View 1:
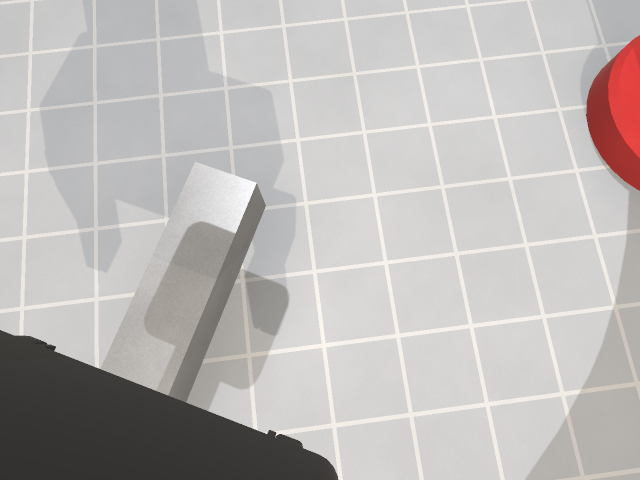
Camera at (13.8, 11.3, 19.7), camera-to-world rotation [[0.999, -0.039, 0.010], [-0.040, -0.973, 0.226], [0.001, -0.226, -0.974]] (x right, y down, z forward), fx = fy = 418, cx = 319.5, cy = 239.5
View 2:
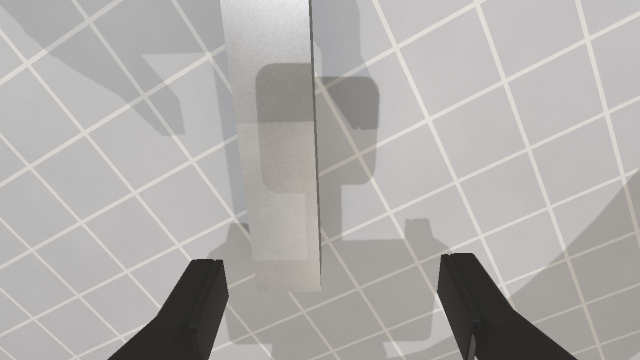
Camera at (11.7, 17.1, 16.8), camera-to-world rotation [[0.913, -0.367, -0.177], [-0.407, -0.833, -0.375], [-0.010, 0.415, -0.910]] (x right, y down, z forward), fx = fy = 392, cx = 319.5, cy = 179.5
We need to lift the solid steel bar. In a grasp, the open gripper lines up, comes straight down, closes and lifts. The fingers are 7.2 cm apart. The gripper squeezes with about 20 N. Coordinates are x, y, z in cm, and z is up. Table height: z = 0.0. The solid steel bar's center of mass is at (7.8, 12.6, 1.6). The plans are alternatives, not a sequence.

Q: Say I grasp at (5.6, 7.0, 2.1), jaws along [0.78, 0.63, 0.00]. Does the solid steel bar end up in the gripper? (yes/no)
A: no

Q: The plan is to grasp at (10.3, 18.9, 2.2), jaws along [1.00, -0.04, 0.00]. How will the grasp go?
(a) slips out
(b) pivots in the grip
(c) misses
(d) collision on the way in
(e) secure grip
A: a
